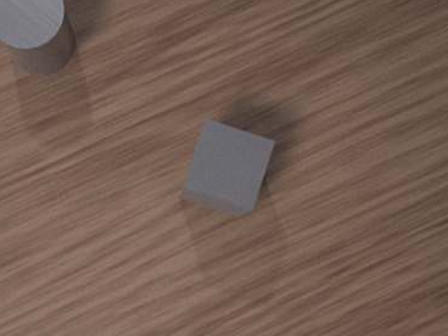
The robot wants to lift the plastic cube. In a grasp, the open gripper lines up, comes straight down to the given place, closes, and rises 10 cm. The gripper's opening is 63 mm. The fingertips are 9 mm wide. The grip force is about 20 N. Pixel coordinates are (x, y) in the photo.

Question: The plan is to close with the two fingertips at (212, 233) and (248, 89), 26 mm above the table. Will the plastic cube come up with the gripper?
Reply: Yes
